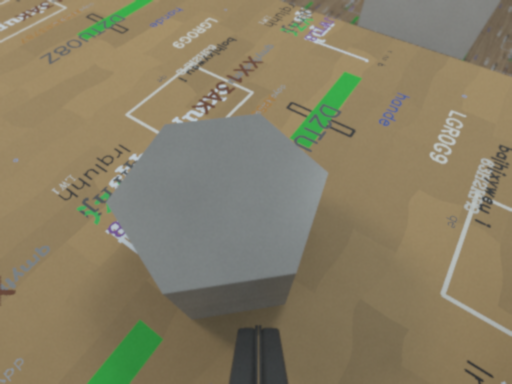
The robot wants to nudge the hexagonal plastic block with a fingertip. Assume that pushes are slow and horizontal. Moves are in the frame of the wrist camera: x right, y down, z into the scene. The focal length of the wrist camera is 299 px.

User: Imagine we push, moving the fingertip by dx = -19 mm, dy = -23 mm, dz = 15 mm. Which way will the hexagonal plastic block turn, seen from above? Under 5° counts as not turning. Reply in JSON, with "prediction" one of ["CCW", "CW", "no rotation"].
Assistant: {"prediction": "CW"}

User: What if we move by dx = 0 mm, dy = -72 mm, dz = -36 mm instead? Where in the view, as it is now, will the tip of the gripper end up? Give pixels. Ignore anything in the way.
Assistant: [259, 85]
